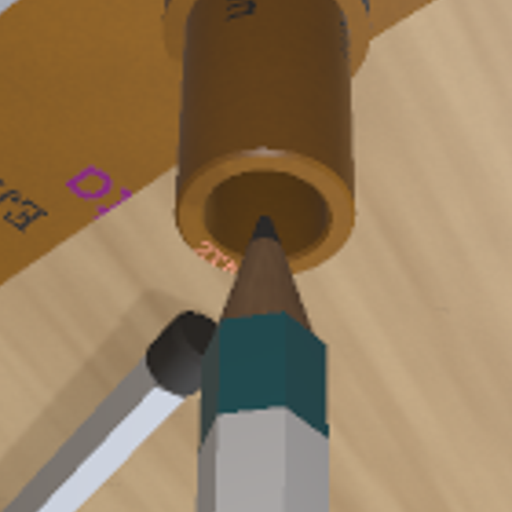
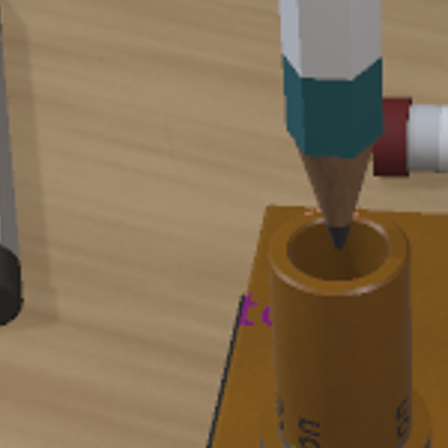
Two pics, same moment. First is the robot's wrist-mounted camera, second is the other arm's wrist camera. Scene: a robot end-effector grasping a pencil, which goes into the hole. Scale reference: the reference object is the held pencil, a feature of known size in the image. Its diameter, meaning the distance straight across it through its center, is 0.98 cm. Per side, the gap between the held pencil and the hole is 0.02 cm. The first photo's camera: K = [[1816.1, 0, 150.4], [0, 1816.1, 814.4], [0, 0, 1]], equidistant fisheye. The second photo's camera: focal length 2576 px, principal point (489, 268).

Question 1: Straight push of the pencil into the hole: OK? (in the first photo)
Yes. It's lined up and straight, so guide it straight in.
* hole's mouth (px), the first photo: (264, 218)
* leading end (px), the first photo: (265, 219)
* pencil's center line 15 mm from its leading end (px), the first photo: (263, 354)
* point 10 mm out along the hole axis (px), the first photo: (263, 306)
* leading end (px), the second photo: (339, 246)
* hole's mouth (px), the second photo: (339, 247)
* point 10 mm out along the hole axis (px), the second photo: (336, 170)
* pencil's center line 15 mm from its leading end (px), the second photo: (334, 129)
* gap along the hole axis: 0.2 mm
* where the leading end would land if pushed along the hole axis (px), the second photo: (339, 247)
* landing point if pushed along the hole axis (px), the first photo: (265, 218)
